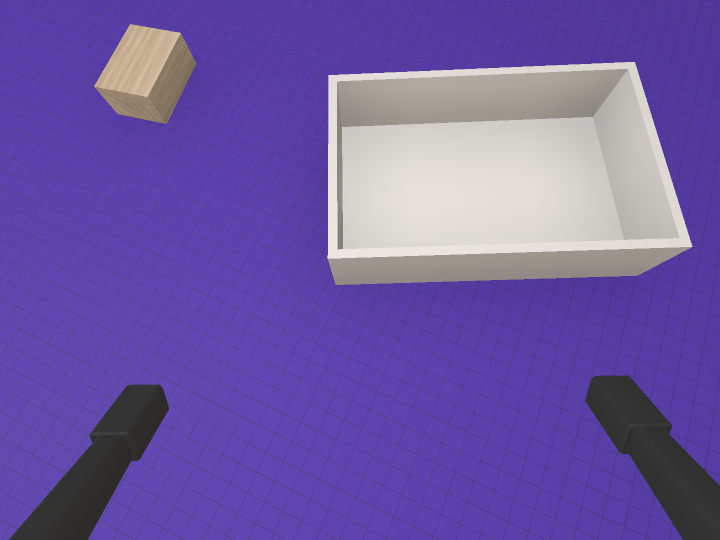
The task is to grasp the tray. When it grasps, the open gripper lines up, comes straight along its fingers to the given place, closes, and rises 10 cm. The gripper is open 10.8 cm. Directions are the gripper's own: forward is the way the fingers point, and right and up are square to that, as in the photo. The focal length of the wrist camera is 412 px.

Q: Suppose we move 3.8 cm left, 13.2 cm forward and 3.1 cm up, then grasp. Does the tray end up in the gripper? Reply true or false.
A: true

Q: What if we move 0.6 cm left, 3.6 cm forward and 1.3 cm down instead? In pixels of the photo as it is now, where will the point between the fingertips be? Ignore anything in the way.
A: (355, 348)

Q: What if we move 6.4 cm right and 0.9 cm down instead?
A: (620, 413)

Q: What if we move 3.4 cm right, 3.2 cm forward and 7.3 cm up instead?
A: (502, 74)

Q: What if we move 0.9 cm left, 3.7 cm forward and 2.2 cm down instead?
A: (348, 369)
